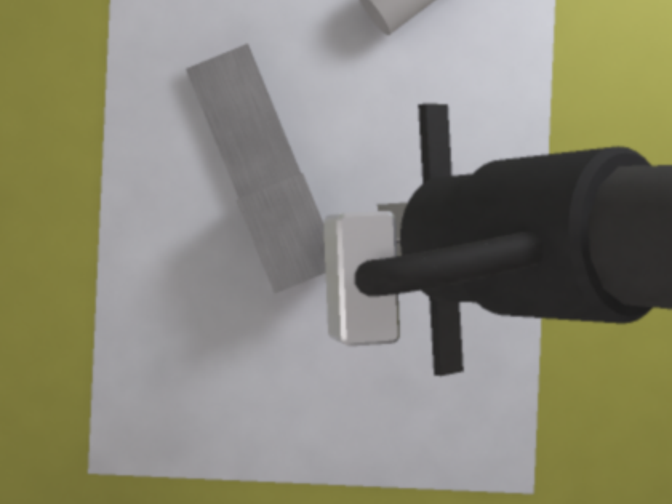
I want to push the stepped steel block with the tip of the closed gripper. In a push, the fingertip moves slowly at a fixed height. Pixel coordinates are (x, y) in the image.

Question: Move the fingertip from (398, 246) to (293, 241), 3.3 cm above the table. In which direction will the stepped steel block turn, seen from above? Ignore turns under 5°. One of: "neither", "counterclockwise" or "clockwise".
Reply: clockwise
